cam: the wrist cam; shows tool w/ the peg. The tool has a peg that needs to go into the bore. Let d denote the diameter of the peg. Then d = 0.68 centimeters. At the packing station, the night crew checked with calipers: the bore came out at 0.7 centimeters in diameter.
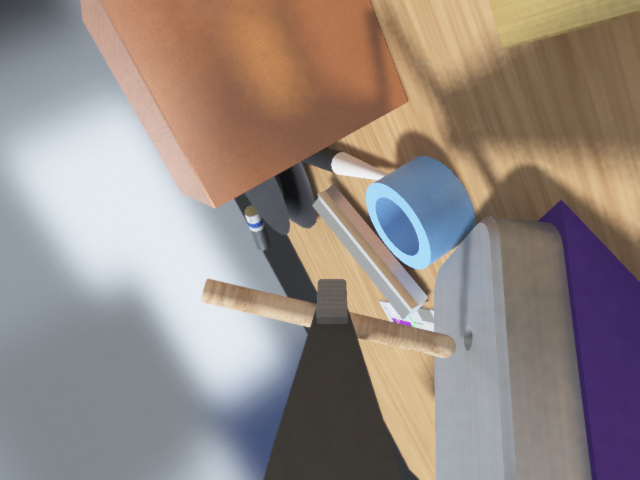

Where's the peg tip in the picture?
(454, 348)
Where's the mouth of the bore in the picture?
(468, 338)
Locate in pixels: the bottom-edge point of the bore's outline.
(467, 350)
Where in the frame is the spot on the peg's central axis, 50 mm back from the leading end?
(289, 309)
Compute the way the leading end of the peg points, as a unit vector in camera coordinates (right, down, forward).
[0.96, 0.24, 0.11]
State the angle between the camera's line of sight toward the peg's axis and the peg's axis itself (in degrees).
66°
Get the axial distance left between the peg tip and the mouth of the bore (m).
0.002 m
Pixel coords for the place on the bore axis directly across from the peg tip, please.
(461, 337)
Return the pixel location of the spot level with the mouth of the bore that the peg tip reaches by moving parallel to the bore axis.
(461, 349)
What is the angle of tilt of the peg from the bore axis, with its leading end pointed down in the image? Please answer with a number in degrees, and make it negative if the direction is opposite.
7
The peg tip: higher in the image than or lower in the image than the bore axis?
lower
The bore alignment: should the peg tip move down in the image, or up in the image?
up
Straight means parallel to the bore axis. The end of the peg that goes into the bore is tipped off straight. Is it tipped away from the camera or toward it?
away
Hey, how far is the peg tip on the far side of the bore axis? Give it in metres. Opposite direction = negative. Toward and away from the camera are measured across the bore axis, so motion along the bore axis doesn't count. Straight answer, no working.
0.005
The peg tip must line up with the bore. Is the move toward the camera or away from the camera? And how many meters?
toward, 0.005 m
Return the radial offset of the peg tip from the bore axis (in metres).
0.006 m
